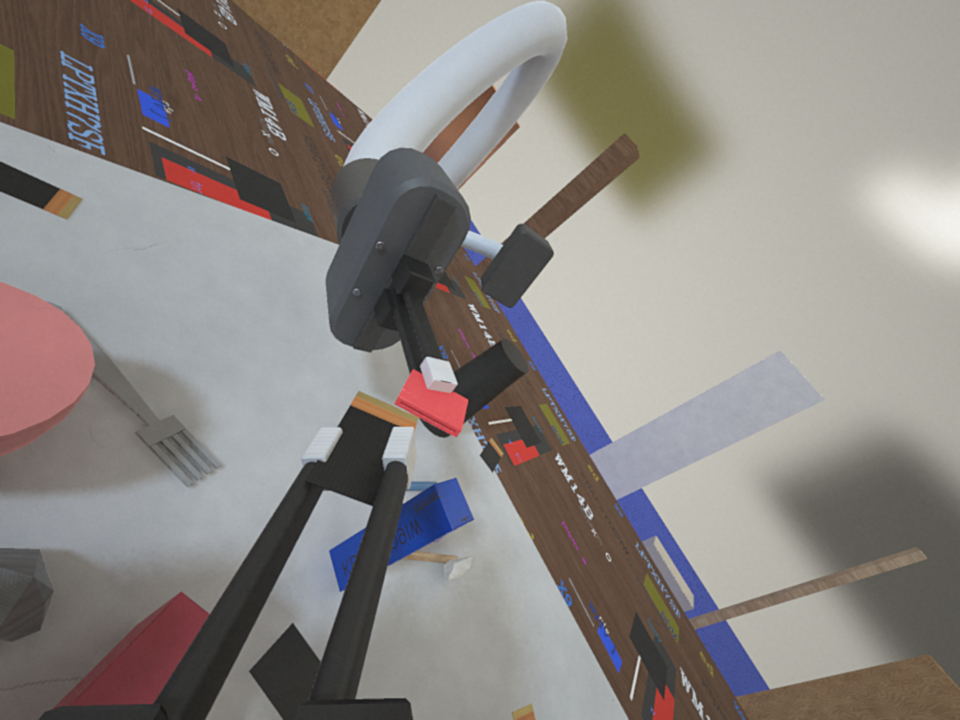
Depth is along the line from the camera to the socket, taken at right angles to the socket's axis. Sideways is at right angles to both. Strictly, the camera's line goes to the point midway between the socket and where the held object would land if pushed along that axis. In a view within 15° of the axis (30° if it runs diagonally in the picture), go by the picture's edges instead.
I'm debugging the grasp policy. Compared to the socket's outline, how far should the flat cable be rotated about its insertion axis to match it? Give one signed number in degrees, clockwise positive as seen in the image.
2.5°
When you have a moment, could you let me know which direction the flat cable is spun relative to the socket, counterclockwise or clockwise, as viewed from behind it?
Counterclockwise
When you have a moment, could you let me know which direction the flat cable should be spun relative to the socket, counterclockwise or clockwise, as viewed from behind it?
Clockwise
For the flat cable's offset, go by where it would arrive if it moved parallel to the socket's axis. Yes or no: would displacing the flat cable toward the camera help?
No
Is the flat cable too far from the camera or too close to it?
Too close to the camera, by 3.0 mm.
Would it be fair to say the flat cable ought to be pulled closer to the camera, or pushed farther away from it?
pushed
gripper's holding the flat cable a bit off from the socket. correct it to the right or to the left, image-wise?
to the right
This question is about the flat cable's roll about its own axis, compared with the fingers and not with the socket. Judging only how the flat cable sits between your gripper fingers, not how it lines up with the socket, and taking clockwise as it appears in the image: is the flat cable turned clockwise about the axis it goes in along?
Yes
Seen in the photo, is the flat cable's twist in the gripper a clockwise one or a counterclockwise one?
It's a clockwise twist.
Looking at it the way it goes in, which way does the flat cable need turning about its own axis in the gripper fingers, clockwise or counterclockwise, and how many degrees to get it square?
29.2° counterclockwise
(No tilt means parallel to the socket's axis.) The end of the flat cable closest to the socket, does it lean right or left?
It leans left.
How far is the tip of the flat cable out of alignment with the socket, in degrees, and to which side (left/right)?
4.0 degrees, left
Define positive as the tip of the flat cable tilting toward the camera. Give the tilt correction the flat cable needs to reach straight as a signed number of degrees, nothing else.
3.3
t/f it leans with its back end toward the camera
true
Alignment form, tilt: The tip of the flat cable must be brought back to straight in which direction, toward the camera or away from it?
The tip must be brought back 3.3° toward the camera.
